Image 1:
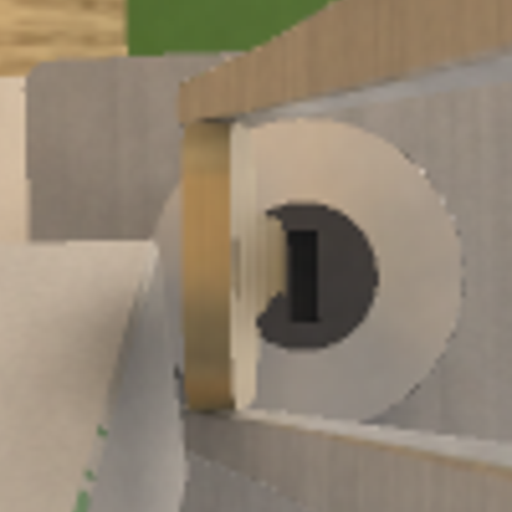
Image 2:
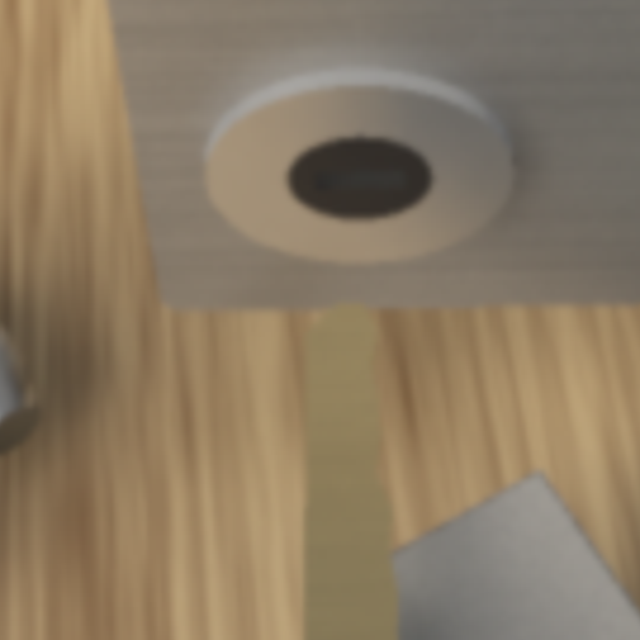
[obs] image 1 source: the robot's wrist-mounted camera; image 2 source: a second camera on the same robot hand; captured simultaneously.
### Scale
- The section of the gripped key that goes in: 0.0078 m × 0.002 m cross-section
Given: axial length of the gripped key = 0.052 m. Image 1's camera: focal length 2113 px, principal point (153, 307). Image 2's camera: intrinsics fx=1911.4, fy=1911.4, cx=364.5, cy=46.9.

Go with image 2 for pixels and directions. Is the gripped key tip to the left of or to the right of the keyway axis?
left
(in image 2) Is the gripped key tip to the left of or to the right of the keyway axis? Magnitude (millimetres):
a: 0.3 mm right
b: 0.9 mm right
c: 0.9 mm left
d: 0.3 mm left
c
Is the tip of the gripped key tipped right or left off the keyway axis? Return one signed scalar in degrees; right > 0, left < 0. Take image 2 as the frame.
0
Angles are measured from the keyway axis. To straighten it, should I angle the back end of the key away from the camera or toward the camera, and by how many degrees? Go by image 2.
Away from the camera, 2 degrees
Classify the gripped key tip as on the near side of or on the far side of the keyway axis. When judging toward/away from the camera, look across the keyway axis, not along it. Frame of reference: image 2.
far side
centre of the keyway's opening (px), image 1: (303, 276)
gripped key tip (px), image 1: (273, 266)
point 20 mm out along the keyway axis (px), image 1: (277, 278)
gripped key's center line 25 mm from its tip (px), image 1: (246, 266)
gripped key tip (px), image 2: (350, 308)
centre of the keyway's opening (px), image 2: (359, 179)
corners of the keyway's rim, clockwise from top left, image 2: (314, 172), (404, 170), (404, 186), (315, 188)
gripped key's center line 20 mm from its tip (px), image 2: (351, 511)
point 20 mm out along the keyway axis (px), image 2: (361, 367)
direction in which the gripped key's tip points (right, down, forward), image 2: [-0.01, -0.75, 0.66]
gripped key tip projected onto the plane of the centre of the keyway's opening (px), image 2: (349, 186)
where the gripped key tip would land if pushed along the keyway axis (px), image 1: (291, 266)
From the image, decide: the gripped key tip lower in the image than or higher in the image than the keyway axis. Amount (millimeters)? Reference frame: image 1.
0.9 mm higher
